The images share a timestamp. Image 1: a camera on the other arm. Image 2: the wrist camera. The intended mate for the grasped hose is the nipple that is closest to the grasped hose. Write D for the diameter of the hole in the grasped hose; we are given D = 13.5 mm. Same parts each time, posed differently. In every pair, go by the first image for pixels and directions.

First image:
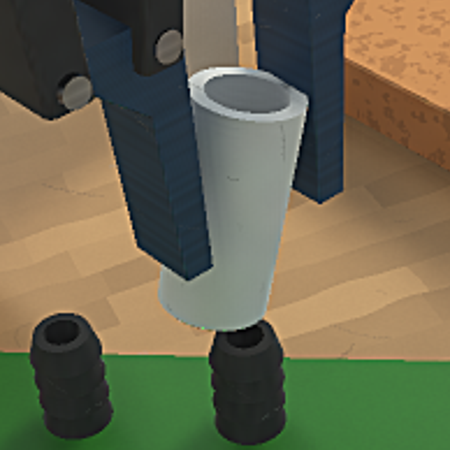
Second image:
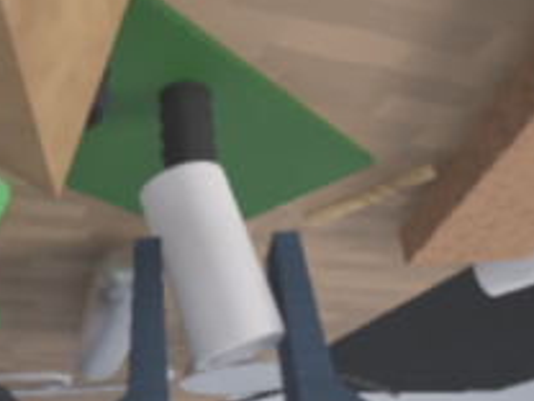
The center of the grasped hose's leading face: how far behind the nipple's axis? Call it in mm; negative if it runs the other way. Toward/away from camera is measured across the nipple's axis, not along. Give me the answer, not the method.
2.5
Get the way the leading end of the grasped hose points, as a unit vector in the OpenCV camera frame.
[-0.12, 0.77, 0.63]
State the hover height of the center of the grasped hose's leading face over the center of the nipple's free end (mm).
6.3 mm

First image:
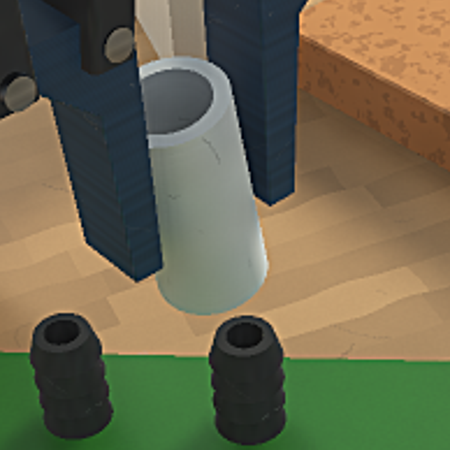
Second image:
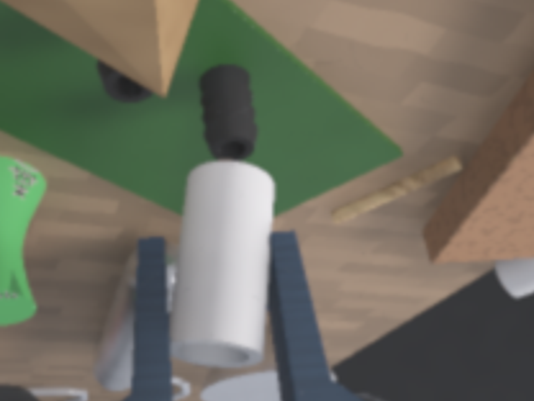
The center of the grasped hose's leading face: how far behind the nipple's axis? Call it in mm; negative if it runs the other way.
2.6
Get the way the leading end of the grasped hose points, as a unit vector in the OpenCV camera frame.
[0.21, 0.55, 0.81]
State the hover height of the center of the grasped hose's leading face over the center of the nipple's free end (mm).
12.3 mm

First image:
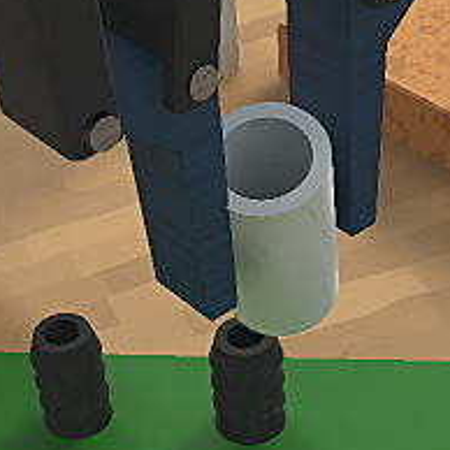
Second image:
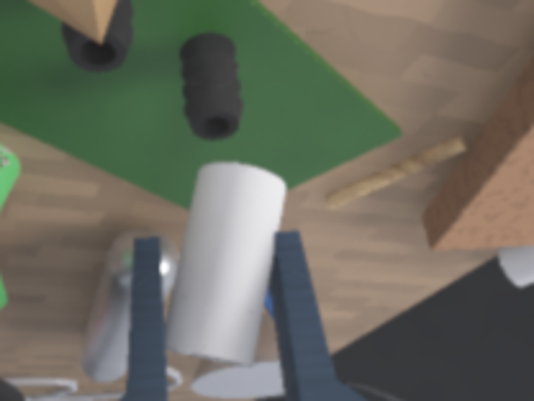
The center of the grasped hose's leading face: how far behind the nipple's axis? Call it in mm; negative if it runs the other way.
-0.2
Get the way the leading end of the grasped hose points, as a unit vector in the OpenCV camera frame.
[0.15, 0.36, 0.92]
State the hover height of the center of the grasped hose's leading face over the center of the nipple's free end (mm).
10.6 mm

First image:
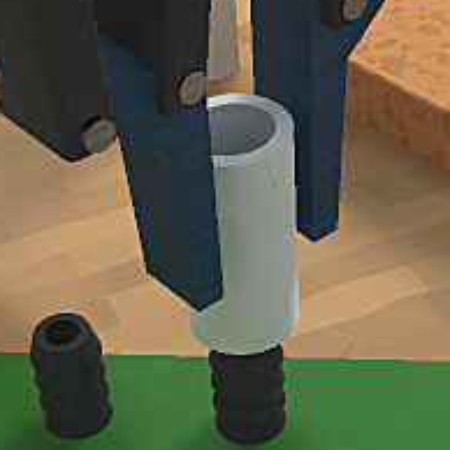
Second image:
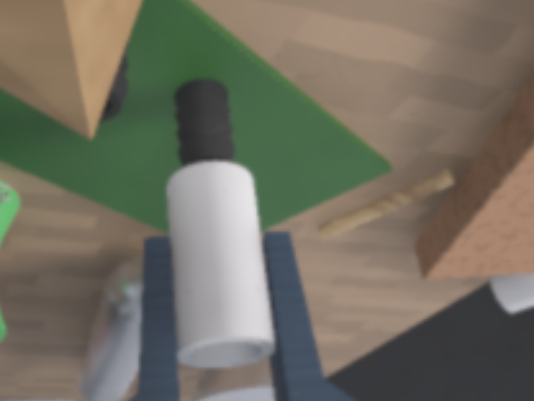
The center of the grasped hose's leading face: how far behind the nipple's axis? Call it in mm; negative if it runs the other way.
0.0
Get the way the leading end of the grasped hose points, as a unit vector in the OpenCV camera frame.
[0.10, 0.68, 0.73]
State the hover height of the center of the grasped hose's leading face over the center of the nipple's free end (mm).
4.0 mm

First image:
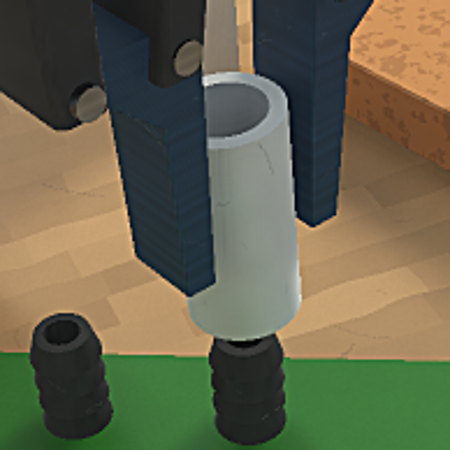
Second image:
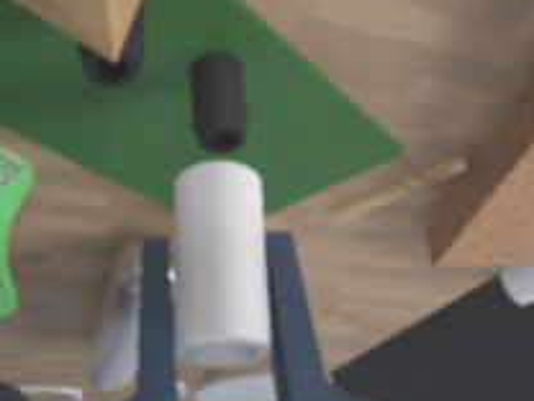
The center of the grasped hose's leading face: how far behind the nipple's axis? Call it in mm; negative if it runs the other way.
-2.8
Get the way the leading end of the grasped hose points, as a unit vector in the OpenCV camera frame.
[0.13, 0.66, 0.74]
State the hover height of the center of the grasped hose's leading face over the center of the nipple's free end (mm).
9.9 mm
